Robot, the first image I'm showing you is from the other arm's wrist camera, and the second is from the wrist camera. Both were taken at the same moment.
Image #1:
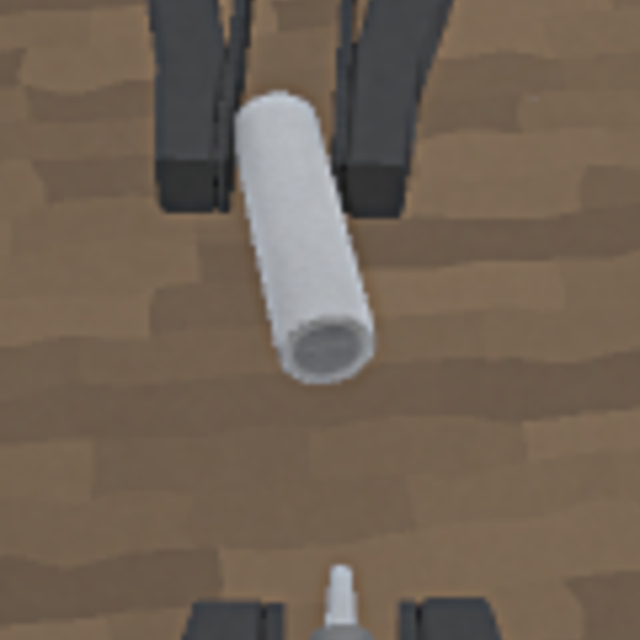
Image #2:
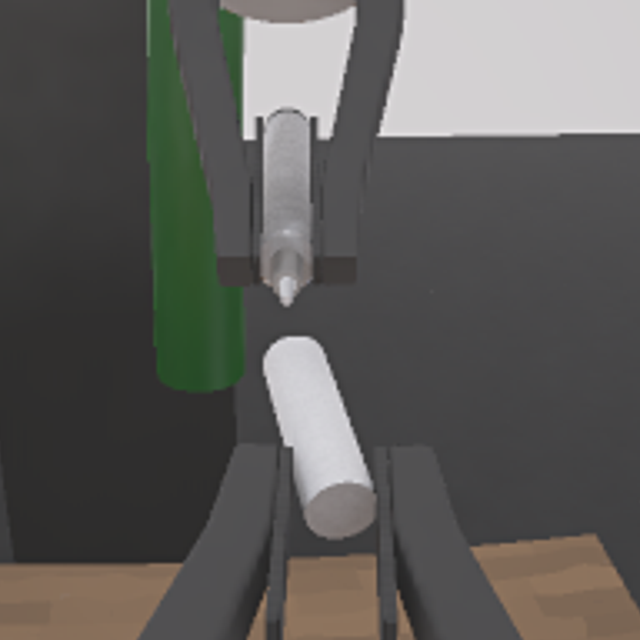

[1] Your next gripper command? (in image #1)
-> Tilt the held marker cap's back end 10 deg right and 6 deg closer to the camera, pivoting on its leading end. Shift the held marker cap 1.3 mm right and 1.2 mm farther from the camera. Then slide it straight on.
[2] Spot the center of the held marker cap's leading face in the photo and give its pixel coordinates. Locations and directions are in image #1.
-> x=327, y=350
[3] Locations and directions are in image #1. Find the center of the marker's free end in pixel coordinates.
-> x=340, y=571
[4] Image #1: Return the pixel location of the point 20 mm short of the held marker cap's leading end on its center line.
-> x=300, y=234
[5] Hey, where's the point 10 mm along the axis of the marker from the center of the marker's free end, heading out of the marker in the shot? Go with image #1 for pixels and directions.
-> x=340, y=492
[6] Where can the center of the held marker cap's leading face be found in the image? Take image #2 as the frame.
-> x=293, y=361
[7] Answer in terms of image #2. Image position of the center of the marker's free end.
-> x=286, y=300
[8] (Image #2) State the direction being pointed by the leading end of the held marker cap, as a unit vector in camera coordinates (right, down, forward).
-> [-0.19, -0.40, 0.90]
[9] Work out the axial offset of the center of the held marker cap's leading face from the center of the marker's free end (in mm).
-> 28.5
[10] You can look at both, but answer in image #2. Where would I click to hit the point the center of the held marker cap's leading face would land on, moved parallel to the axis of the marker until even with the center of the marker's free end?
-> x=293, y=295
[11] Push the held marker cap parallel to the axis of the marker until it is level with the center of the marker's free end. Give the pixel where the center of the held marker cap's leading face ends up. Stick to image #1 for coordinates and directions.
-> x=328, y=565
